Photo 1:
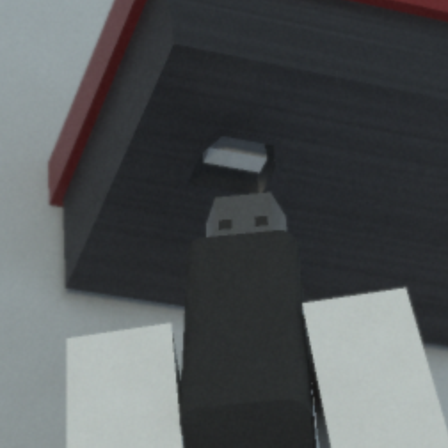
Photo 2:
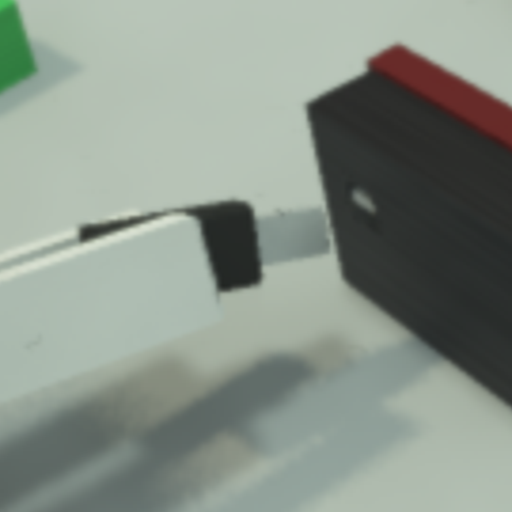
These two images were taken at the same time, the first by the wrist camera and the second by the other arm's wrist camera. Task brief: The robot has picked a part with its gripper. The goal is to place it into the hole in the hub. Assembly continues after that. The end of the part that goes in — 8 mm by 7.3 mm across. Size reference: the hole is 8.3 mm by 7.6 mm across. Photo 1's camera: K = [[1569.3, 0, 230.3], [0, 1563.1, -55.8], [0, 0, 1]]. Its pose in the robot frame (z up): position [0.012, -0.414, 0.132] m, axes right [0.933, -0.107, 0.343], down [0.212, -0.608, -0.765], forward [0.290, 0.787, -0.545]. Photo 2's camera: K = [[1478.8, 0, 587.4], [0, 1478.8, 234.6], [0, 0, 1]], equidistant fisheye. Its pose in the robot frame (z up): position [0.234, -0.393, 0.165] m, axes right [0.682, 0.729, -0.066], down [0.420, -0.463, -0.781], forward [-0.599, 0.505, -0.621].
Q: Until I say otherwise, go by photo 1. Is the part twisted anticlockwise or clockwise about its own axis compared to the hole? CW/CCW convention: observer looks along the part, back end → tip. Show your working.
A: Across its tip, its midline runs from (207, 229) to (286, 221)
Matched to the hole, that would run from (209, 213) to (283, 236)
So it's rolled about 26° anticlockwise
Answer: anticlockwise
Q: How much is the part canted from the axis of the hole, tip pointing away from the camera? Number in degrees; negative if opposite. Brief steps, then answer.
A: If it were straight, the part would be seen about 48° from end-on
It's seen about 31° from end-on
Its back end leans 48 - 31 = 17° nearer to the camera, so its tip points further from the camera
Answer: 17
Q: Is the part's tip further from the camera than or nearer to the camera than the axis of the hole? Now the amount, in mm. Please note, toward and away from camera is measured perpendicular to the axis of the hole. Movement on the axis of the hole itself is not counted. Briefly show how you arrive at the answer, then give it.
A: Photo 1: tip at (246, 225), hole at (236, 165)
Photo 2: tip at (319, 228), hole at (361, 204)
Let g be the gap along the axis, d the offset away from photo 1's camera, and s the offset to the right in photo 1
s ≈ 0.2 mm
In photo 1 it looks 6.1 mm out along the axis: 0.72 g + 0.69 d = 6.1
In photo 2 it looks 0.0 mm across the axis (down is positive): 0.97 d + 0.23 s = 0.0
Solving: g = 8.5 mm, d = 0.0 mm
Answer: 0.0 mm
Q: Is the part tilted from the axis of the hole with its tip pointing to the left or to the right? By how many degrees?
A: right, 4°
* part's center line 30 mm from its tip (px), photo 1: (250, 410)
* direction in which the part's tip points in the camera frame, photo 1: [0.00, -0.35, 0.94]
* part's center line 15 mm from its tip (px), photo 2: (230, 244)
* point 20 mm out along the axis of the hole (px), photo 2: (259, 263)
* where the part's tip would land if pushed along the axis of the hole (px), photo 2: (361, 204)
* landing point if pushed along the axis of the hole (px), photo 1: (237, 165)
